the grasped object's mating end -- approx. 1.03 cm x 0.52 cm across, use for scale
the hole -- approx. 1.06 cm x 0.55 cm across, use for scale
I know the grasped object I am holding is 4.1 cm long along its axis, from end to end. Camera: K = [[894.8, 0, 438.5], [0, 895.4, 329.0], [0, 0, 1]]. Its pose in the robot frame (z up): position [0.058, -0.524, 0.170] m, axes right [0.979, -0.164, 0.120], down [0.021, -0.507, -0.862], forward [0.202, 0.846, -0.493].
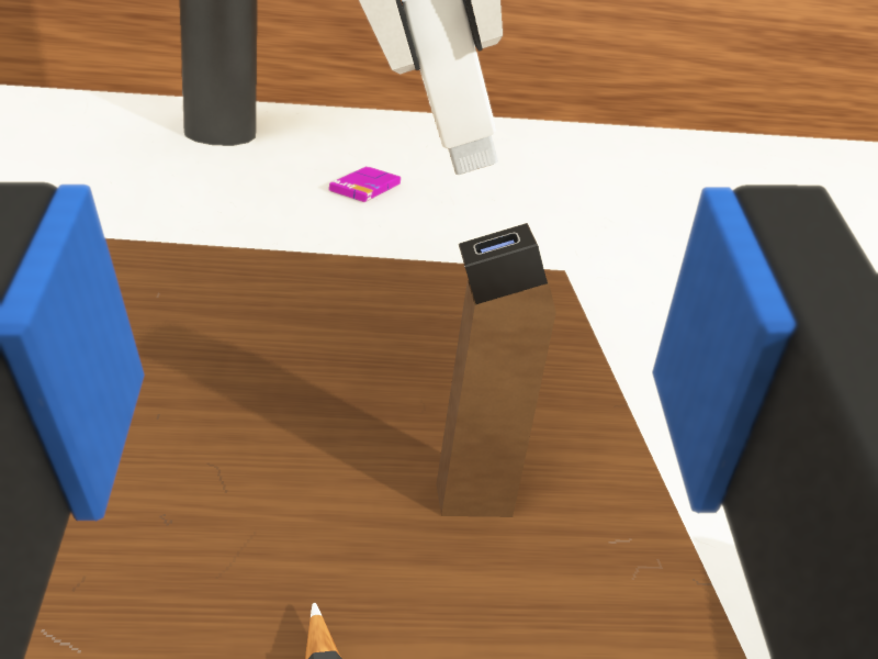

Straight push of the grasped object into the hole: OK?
Yes. It's lined up and straight, so guide it straight in.
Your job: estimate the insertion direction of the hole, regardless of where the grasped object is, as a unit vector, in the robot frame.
[0.38, -0.02, -0.92]
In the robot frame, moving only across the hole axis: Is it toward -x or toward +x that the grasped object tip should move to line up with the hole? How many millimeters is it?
0.0 mm
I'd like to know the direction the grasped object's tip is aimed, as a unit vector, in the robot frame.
[0.38, -0.02, -0.92]
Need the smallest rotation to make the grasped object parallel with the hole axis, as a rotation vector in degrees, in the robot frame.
[0, 0, 0]
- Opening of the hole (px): (496, 243)
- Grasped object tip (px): (476, 165)
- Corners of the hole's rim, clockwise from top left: (474, 244), (515, 232), (519, 241), (477, 254)
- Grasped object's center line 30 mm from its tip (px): (441, 39)
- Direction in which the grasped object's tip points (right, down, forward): [0.27, 0.81, 0.51]
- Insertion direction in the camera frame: [0.27, 0.82, 0.51]
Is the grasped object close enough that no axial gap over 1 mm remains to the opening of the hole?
No
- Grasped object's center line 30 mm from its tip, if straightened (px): (441, 39)
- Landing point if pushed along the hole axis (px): (496, 243)
